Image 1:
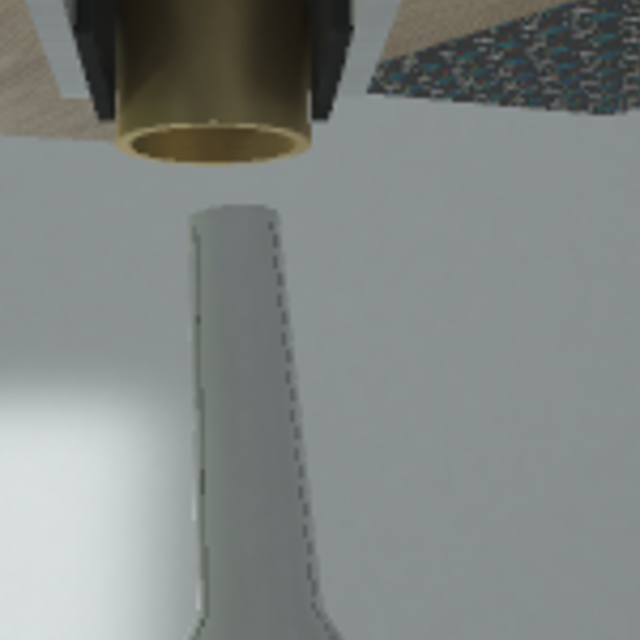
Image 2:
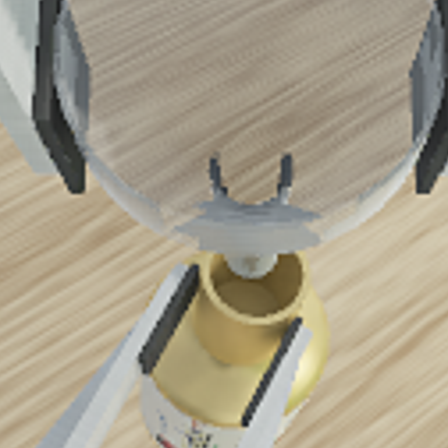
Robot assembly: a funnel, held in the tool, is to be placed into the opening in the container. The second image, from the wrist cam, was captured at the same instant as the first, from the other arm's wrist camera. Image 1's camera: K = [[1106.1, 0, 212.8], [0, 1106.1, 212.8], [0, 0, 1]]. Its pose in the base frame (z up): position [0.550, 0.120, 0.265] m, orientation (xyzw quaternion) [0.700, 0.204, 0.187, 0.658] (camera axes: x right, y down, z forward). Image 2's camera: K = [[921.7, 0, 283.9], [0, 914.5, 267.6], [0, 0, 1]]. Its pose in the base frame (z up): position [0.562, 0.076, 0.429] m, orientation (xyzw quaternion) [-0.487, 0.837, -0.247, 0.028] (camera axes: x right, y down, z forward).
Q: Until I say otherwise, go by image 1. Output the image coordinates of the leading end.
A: [233, 217]
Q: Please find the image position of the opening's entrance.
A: [213, 146]
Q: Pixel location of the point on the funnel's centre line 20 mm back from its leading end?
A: [244, 378]
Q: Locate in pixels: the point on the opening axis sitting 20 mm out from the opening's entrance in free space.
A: [213, 305]
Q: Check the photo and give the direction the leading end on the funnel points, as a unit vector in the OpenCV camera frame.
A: [-0.06, -0.96, 0.29]
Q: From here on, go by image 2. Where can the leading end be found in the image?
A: [251, 252]
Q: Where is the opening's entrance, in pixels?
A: [256, 272]
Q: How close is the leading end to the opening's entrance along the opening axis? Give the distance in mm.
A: 9.2 mm
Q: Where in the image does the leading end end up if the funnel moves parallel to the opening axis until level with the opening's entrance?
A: [246, 268]
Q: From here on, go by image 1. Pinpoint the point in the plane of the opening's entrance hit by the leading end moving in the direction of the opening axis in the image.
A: [233, 145]
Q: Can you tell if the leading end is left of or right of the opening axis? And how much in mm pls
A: 2.5 mm right
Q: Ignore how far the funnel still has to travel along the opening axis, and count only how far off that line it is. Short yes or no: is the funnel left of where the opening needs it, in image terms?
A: No
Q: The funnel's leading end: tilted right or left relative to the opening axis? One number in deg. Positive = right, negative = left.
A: -4
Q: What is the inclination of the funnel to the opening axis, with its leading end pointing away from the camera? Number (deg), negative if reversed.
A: +8
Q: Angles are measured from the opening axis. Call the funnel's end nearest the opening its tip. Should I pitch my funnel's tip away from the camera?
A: No.
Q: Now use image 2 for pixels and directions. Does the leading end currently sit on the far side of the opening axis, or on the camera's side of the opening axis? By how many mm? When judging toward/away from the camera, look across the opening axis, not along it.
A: 0.3 mm to the far side
